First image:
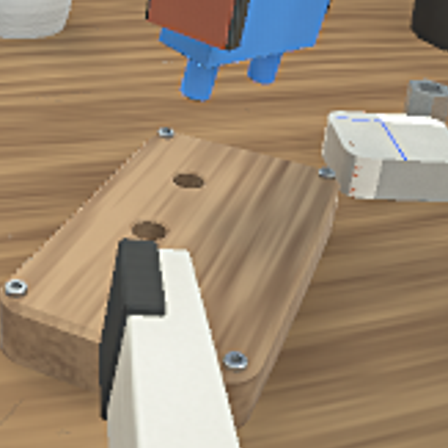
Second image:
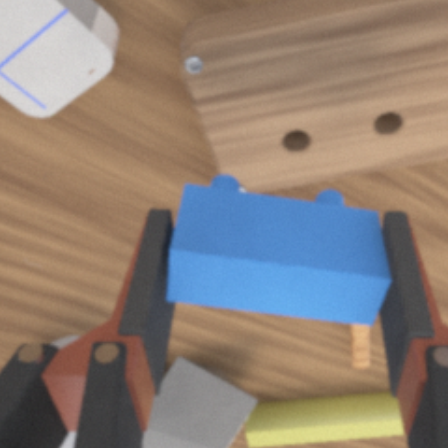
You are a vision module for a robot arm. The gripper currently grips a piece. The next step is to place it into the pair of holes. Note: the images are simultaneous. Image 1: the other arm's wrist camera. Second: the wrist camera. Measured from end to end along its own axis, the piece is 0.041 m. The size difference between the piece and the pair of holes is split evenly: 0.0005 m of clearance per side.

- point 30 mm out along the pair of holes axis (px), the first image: x=180, y=106

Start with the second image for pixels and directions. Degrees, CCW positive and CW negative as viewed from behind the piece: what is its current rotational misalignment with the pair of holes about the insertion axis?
-21.5°

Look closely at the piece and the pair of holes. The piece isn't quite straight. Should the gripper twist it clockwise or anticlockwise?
anticlockwise
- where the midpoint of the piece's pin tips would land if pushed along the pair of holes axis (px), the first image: x=217, y=175

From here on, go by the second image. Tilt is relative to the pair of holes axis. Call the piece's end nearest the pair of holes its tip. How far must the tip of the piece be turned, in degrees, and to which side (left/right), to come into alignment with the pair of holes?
2.1 degrees, left

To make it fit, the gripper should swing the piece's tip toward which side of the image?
Left
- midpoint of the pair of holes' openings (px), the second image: x=342, y=133
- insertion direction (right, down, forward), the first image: [-0.02, 0.89, 0.45]
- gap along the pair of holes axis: 29.5 mm

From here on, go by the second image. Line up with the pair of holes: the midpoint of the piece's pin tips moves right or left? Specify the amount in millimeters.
right, 23.2 mm

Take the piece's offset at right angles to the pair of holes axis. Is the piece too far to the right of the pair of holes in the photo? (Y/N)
N
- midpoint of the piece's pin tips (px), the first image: x=229, y=86
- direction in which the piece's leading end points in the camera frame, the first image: [-0.18, 0.85, 0.49]

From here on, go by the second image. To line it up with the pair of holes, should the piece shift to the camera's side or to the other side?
the other side

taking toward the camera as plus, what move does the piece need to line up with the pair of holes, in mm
-6.0 mm
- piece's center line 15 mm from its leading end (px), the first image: x=243, y=39
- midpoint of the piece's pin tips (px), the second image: x=277, y=192

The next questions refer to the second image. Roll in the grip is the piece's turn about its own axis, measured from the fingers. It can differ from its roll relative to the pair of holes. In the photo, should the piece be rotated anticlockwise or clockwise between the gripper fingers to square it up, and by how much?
It should be rotated 9.6° anticlockwise between the fingers.
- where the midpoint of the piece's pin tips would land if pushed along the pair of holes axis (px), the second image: x=272, y=130
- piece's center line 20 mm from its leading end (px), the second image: x=277, y=235
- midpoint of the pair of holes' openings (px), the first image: x=170, y=202

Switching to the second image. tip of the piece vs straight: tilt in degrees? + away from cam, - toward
+9.3°
